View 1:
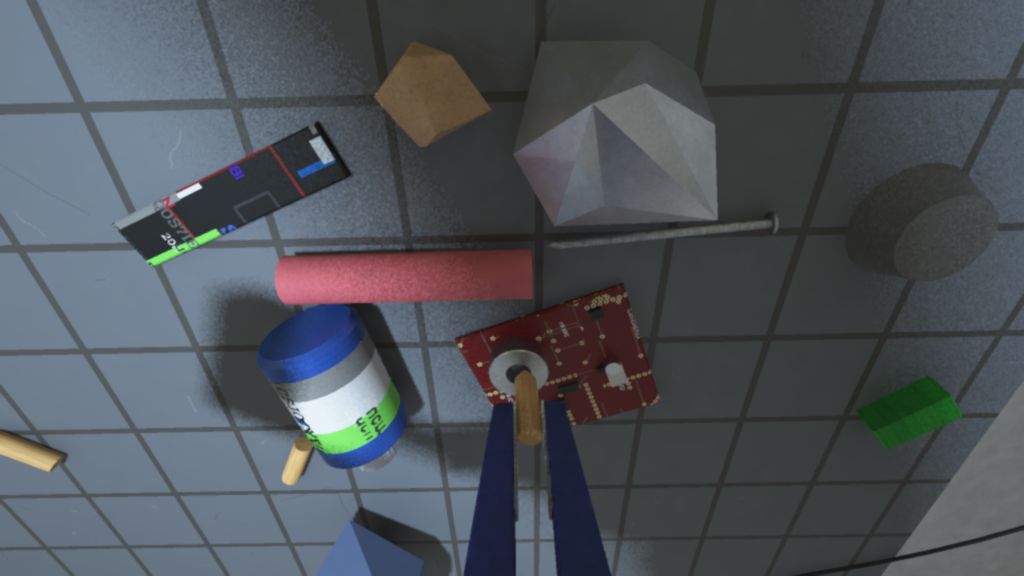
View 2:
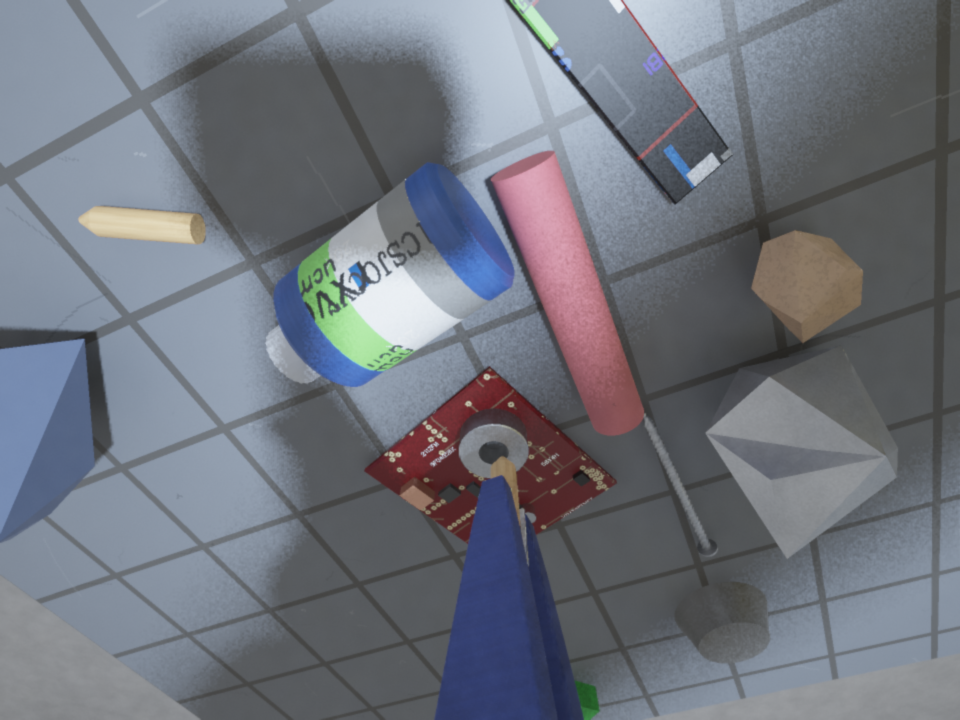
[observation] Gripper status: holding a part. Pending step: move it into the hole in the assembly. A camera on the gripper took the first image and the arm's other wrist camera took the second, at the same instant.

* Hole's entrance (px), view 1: [518, 374]
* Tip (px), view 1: [524, 372]
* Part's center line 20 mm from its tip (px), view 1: [528, 411]
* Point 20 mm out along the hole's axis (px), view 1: [519, 412]
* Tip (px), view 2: [502, 458]
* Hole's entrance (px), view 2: [493, 452]
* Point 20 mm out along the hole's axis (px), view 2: [494, 496]
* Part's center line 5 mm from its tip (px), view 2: [503, 469]
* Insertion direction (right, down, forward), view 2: [0.00, -0.51, 0.86]
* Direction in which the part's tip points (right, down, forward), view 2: [-0.02, -0.54, 0.84]
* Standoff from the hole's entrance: 1.5 mm
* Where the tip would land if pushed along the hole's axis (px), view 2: [502, 455]
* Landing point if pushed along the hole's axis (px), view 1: [524, 369]

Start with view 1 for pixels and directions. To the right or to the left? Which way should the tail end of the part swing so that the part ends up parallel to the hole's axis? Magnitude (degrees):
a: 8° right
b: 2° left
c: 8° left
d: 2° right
b

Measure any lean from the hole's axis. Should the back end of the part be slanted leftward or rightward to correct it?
It should be slanted leftward.

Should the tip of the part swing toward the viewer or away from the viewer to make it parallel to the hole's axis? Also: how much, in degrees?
0°

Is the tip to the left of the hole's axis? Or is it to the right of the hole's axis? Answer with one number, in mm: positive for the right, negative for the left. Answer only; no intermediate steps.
+2.3

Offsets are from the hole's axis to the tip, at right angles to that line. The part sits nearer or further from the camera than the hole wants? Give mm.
Nearer, 2.1 mm.

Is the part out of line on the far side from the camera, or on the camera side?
On the camera side, 2.1 mm.
